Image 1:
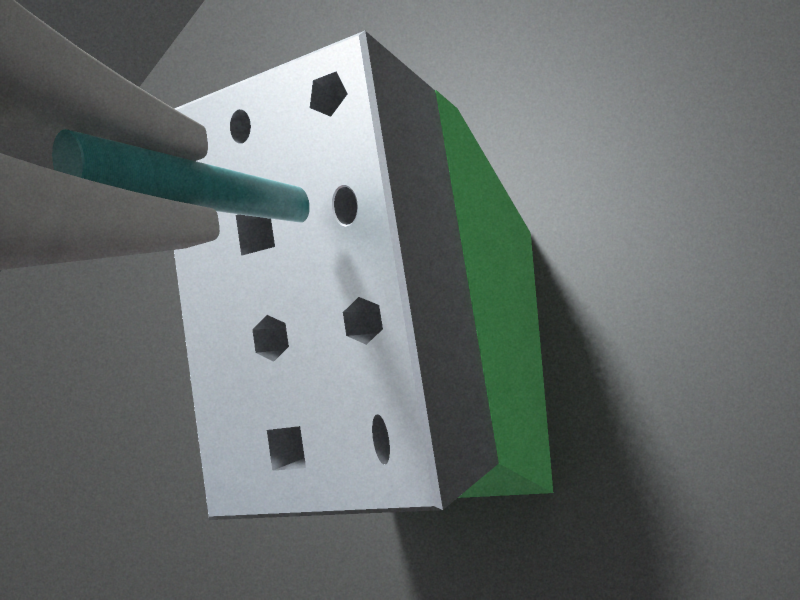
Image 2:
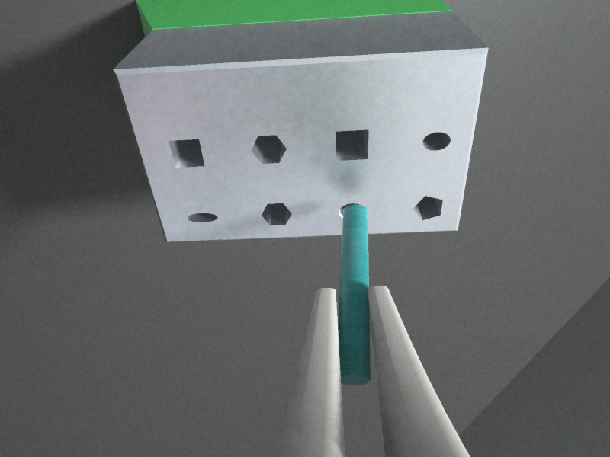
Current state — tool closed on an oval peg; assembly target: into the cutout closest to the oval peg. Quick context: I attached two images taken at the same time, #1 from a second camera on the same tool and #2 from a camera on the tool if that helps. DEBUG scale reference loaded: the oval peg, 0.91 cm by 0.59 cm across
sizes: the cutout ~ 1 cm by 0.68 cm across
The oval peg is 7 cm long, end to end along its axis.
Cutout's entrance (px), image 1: x=344, y=205
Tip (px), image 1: x=299, y=204
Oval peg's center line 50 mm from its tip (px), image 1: x=161, y=178
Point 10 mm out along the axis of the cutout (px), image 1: x=324, y=199
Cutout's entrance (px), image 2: x=352, y=211
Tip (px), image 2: x=355, y=210
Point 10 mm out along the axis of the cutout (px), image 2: x=353, y=226
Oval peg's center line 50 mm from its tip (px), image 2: x=353, y=319
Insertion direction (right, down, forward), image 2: [0.01, -0.60, 0.80]
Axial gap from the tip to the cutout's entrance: 0.0098 m
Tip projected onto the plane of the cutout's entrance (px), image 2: x=353, y=195
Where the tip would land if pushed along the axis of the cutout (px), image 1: x=320, y=210
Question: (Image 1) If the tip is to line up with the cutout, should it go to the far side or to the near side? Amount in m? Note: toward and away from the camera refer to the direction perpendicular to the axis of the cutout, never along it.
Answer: Near side, 0.0068 m
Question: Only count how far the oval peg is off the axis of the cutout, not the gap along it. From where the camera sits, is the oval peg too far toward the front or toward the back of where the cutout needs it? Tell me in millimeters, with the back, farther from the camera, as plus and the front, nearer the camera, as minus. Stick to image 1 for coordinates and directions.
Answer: +6.8 mm
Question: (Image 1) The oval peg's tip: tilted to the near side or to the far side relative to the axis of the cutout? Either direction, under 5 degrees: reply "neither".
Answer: Far side
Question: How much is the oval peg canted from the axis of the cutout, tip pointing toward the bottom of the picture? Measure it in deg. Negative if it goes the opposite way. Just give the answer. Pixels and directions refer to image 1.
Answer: -2
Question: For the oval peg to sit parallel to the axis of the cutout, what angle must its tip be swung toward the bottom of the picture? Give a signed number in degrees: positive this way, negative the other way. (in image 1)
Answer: 2
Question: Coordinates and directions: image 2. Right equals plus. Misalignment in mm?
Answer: 1.3 mm
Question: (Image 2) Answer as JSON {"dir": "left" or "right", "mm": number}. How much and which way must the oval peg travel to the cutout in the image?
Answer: {"dir": "left", "mm": 1.3}
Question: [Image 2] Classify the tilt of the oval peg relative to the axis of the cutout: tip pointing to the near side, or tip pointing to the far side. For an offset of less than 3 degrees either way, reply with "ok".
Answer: Near side
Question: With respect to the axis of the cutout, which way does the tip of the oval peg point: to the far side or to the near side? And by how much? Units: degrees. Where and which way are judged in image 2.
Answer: Near side, 5 degrees
